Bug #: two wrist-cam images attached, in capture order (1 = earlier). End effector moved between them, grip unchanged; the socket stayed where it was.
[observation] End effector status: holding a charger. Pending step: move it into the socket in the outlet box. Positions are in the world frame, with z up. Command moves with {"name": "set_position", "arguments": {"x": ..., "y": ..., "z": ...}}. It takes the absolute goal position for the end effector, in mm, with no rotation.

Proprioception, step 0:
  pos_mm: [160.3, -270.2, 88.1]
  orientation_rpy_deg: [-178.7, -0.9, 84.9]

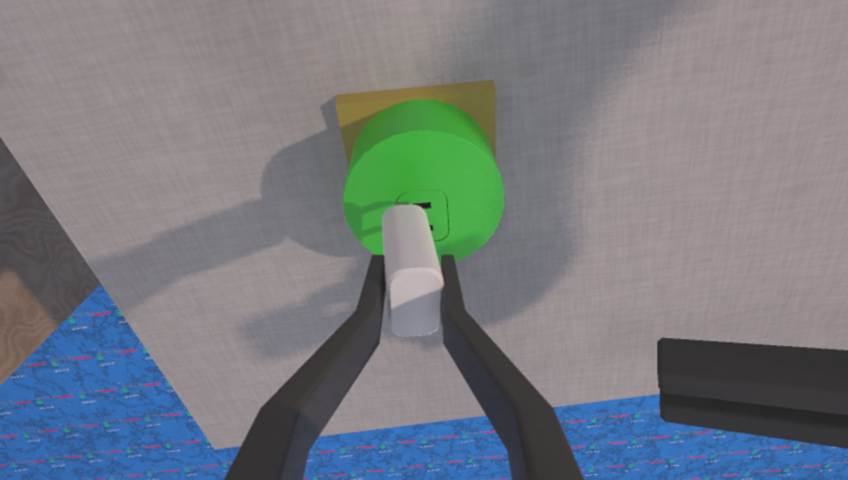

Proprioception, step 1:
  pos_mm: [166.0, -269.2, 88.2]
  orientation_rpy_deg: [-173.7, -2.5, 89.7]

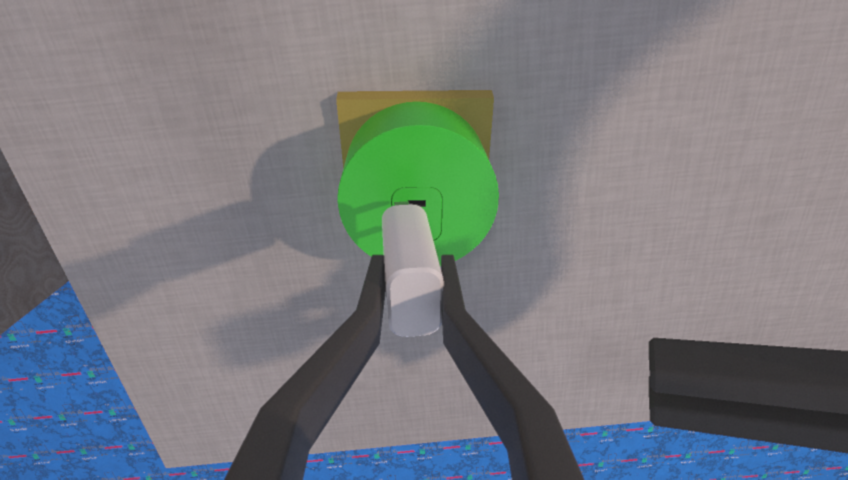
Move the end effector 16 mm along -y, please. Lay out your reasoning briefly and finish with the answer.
Now at [166.0, -269.2, 88.2]
Move by [0.0, -16.0, 0.0]
x: 166.0 + 0.0 = 166.0
y: -269.2 - 16.0 = -285.2
z: 88.2 + 0.0 = 88.2
Answer: {"name": "set_position", "arguments": {"x": 166.0, "y": -285.2, "z": 88.2}}
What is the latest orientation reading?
[-173.7, -2.5, 89.7]
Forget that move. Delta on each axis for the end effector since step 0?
[5.7, 1.0, 0.1]
